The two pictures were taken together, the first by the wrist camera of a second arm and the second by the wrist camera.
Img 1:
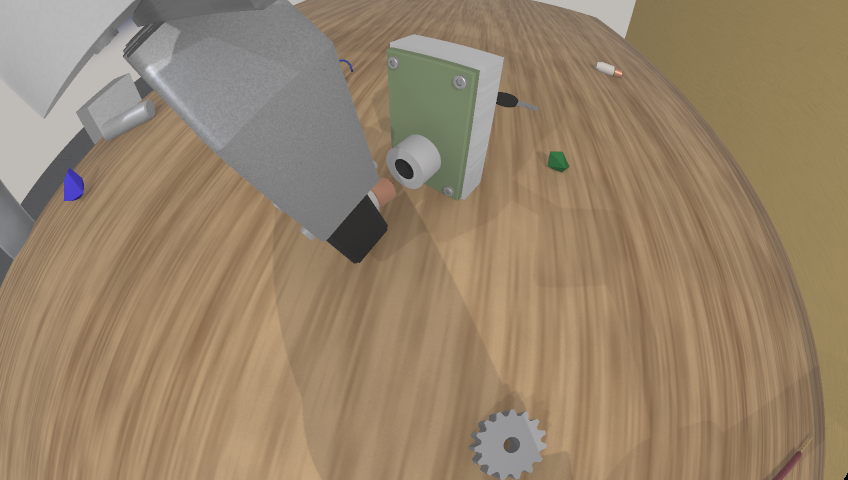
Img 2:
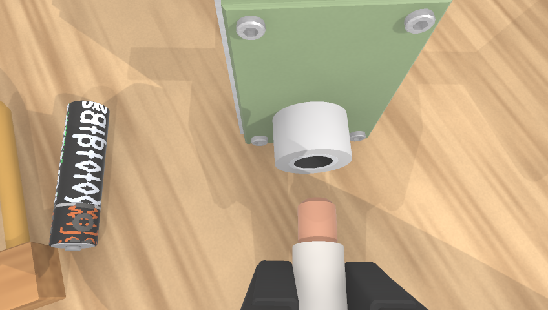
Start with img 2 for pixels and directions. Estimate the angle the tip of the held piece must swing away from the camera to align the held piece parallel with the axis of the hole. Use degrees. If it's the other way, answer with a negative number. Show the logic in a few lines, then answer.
If it were straight, the held piece would be seen about 78° from end-on
It's seen about 71° from end-on
Its rear end leans 78 - 71 = 7° closer to the camera, so its tip points farther from the camera
Answer: -7

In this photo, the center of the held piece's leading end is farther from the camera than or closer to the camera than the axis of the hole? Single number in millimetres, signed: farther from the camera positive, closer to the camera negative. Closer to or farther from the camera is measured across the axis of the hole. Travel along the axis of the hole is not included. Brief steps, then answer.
Img 2: tip at (316, 201), hole at (313, 162)
Img 1: tip at (389, 186), hole at (404, 169)
Let g be the gap along the axis, d the offset away from img 2's camera, and s the offset to the right in img 2
s ≈ -0.1 mm
In img 2 it looks 12.1 mm out along the axis: 0.95 g + 0.31 d = 12.1
In img 1 it looks 2.1 mm across the axis (down is positive): 0.69 d + 0.72 s = 2.1
Solving: g = 11.7 mm, d = 3.1 mm
Answer: 3.1

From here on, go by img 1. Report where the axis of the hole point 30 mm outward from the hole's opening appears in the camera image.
(362, 204)

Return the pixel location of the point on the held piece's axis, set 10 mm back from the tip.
(374, 196)

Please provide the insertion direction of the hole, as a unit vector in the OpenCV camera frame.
[0.60, -0.64, 0.48]

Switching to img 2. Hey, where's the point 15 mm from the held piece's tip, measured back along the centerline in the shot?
(317, 250)

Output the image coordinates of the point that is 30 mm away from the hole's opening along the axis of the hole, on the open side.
(322, 261)

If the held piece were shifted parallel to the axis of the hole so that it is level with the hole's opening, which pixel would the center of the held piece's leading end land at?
(313, 165)

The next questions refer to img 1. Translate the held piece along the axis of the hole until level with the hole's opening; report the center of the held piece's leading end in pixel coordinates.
(404, 173)

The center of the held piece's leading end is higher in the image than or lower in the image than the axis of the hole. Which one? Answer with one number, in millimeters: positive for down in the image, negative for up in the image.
2.1

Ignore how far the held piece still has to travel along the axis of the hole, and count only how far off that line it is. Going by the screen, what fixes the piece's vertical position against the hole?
Bring it higher
